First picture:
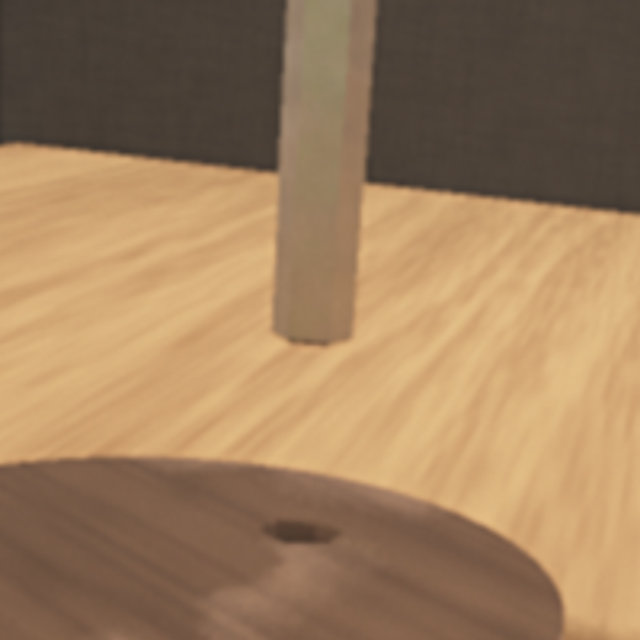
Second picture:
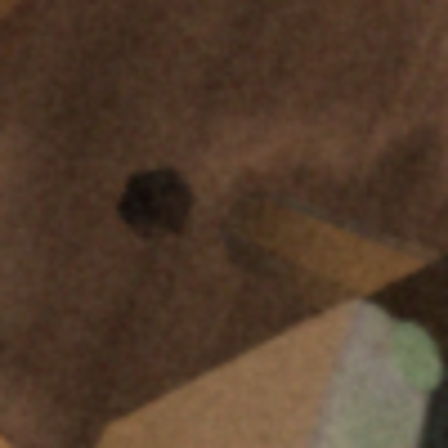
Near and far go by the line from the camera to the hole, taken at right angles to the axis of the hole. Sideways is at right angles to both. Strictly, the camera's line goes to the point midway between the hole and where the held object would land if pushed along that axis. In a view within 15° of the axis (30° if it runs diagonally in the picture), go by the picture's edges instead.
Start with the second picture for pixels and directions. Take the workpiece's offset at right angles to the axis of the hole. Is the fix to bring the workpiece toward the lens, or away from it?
Toward the lens, 1.9 mm.

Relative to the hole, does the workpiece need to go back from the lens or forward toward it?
Forward toward the lens, 1.9 mm.

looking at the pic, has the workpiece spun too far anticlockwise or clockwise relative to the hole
clockwise

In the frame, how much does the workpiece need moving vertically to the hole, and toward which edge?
1.9 mm, toward the bottom edge

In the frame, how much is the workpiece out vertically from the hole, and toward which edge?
1.9 mm, toward the top edge

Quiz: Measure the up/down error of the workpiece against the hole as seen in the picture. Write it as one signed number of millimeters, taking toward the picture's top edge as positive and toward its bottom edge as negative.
+1.9 mm
